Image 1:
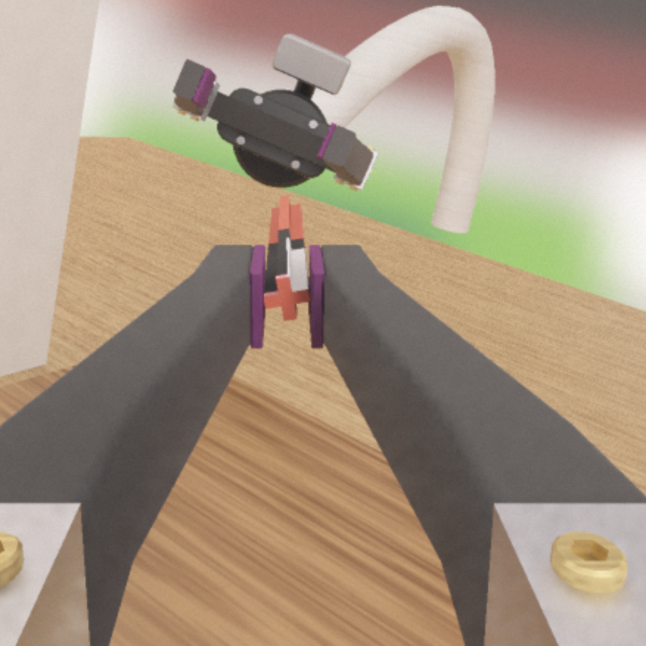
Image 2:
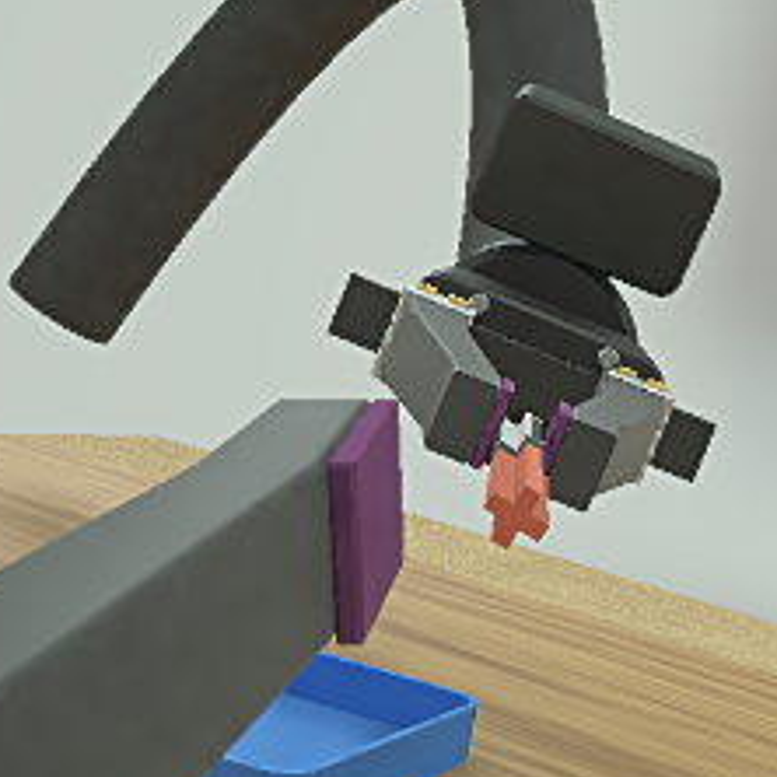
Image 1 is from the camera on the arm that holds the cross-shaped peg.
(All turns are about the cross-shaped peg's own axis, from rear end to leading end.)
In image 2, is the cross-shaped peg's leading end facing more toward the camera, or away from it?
Toward
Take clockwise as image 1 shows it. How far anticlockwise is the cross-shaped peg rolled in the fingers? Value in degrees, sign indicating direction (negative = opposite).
10
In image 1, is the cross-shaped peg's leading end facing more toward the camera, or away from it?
Away
